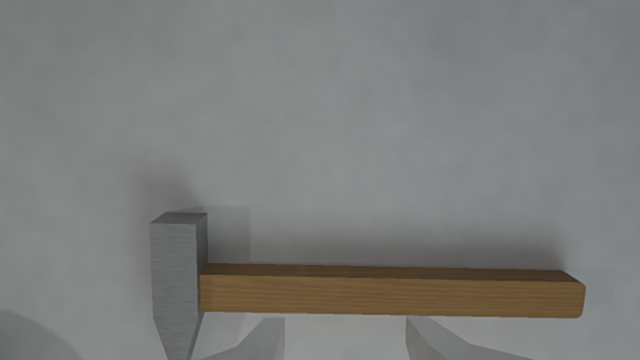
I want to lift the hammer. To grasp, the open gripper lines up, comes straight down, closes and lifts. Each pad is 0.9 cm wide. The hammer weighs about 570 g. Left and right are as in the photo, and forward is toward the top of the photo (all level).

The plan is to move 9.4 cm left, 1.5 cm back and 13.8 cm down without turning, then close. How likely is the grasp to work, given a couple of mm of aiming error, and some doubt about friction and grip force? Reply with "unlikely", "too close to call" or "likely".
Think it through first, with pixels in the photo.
Open fingertips: (153, 241) and (212, 240)
Their height above the table: 0.8 cm
Way in: clear.
The fingers overlap it by 1.9 cm from their tips.
Width at the pads: 2.7 cm
Once gripped, the pads press on it head-on.
Weight: about 570 g
Center of mass: (209, 283), 3.2 cm horizontally from the middle of where it's gripped
The pads can hold that.
Answer: likely
